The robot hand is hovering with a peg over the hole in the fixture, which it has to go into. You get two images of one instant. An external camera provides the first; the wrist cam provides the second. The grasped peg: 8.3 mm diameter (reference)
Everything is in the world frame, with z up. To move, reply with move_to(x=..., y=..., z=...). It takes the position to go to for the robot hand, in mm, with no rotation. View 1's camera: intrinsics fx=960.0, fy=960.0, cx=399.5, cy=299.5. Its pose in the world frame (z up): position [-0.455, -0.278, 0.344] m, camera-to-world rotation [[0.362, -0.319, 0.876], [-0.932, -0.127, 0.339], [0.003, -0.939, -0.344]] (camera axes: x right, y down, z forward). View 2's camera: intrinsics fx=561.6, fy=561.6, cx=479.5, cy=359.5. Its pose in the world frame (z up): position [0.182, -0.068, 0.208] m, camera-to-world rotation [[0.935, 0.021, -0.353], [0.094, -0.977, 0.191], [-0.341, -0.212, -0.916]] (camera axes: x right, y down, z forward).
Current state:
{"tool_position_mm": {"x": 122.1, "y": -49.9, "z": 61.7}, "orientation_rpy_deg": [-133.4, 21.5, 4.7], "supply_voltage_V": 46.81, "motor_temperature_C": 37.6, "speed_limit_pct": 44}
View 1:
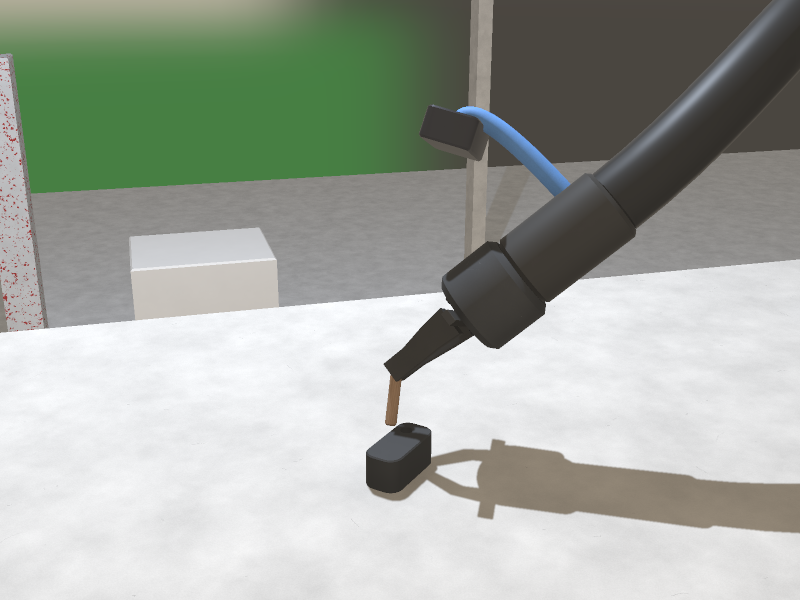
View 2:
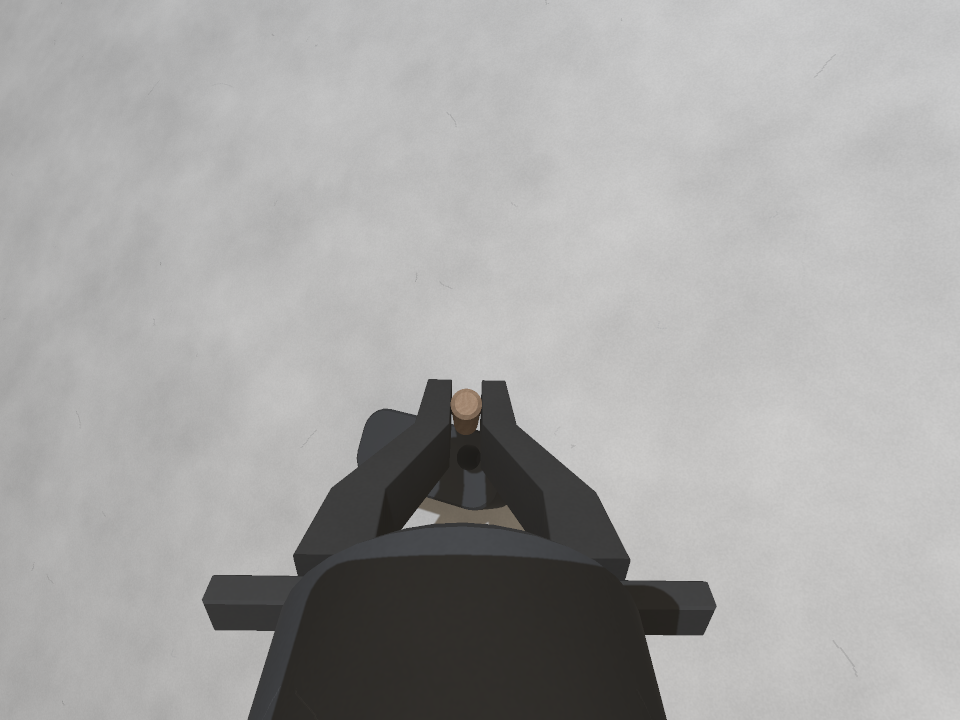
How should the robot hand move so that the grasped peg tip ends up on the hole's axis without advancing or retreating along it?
move_to(x=123.5, y=-61.3, z=61.7)
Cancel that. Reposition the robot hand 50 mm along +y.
move_to(x=122.1, y=0.1, z=61.7)
